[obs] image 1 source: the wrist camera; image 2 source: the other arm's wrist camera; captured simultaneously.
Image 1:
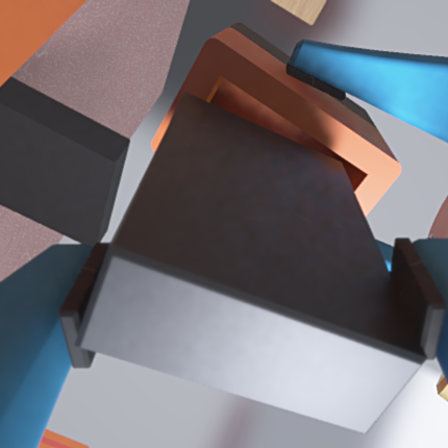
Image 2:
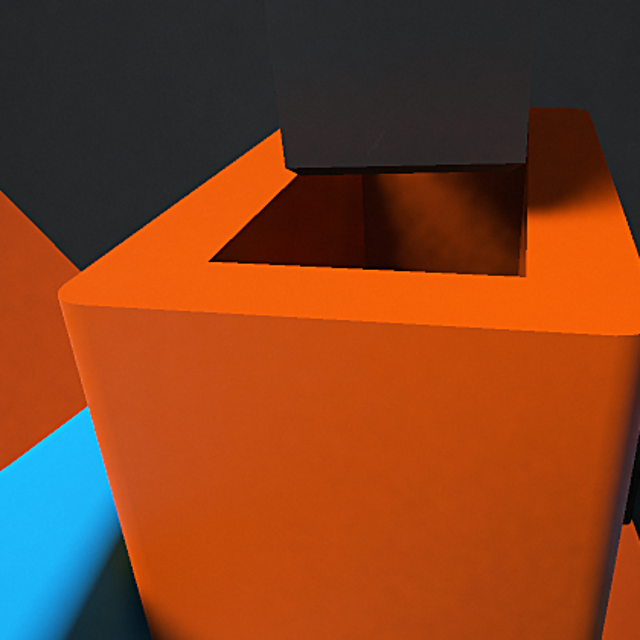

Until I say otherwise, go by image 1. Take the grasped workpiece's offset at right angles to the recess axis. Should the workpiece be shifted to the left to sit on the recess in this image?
No
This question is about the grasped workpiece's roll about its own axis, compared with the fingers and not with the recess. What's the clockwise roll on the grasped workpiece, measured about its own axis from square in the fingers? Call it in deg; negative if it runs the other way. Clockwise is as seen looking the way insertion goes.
25
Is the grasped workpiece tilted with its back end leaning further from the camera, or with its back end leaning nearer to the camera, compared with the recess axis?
further
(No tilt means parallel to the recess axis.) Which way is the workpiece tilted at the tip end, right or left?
Left
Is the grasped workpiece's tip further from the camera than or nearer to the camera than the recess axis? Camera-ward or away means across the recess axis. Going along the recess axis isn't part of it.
nearer
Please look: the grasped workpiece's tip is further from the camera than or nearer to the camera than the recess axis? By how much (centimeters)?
0.11 cm nearer
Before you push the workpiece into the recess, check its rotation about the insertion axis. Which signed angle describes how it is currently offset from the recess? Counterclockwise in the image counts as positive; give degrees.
+8°
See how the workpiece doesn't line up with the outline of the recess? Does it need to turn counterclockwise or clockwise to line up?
clockwise
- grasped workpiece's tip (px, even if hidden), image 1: (253, 155)
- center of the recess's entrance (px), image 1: (276, 157)
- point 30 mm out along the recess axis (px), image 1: (272, 203)
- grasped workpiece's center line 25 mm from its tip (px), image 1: (253, 199)
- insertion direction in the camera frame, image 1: [0.03, -0.47, 0.88]
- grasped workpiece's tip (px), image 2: (408, 94)
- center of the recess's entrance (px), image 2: (415, 169)
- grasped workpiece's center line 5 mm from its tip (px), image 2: (406, 29)
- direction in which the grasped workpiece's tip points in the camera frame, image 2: [0.02, 0.82, 0.58]
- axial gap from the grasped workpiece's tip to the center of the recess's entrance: 0.48 cm
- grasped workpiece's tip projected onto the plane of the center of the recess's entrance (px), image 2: (409, 152)
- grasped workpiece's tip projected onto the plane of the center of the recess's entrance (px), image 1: (254, 149)
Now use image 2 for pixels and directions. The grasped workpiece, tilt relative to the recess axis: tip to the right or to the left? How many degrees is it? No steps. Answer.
1 degree right
